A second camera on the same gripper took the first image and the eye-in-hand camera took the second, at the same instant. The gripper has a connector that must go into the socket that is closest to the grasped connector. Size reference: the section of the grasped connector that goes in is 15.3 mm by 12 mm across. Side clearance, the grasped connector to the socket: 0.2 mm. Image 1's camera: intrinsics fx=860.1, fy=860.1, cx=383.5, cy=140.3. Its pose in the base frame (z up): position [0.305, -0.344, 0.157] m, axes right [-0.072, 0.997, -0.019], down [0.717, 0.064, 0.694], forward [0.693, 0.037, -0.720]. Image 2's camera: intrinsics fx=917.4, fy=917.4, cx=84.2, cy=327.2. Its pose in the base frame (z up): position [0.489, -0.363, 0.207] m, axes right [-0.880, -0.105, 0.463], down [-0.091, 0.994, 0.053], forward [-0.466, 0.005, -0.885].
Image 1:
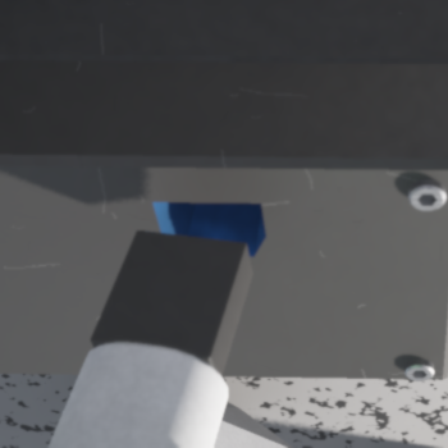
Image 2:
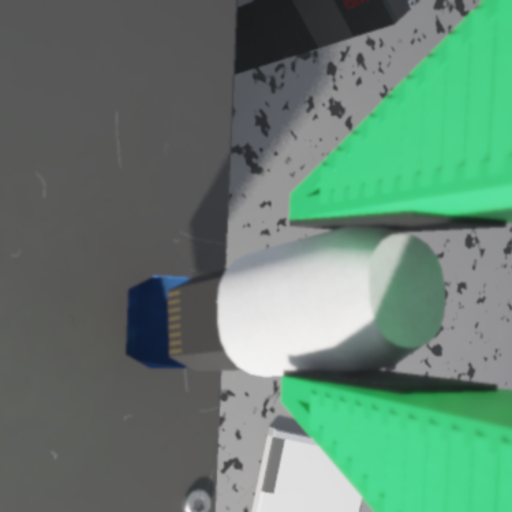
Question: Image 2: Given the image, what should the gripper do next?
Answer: Swing the connector's back end 7.4° toward the bottom of the picture and 4.0° to the far side, pivoting on its tip. Shift the connector 3.0 mm to the near side. Then push it straight in.
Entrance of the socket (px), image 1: x=212, y=230
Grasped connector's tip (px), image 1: x=199, y=260
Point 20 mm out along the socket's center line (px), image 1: x=188, y=346
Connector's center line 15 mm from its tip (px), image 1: x=165, y=356
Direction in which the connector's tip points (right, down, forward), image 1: [0.15, -0.73, 0.67]
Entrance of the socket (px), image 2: x=158, y=322
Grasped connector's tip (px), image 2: x=199, y=324
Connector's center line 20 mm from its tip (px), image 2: x=272, y=312
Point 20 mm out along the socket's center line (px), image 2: x=229, y=328
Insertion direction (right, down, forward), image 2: [-0.46, -0.05, 0.88]
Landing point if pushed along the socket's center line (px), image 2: x=173, y=321
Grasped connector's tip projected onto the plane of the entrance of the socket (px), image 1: x=208, y=217
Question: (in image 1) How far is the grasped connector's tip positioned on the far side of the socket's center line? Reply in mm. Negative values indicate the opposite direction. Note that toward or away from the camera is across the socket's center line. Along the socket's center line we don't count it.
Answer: -2.8
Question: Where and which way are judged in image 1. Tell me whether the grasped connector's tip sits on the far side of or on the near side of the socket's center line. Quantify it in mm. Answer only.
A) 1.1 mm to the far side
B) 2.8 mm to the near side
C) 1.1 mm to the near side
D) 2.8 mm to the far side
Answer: B
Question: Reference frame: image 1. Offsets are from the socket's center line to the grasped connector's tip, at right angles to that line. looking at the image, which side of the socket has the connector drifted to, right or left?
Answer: left
